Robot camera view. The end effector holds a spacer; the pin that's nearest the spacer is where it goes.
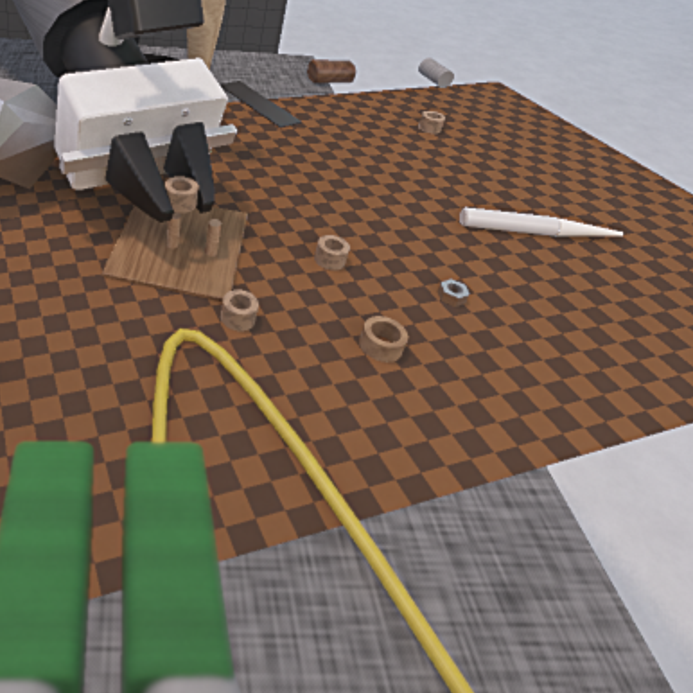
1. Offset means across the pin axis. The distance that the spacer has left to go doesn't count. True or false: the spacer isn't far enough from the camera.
True
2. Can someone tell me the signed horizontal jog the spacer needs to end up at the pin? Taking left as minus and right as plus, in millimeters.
-1.9 mm
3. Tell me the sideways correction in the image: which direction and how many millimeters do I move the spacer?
Left, 1.9 mm
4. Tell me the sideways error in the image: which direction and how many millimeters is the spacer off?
Right, 1.9 mm
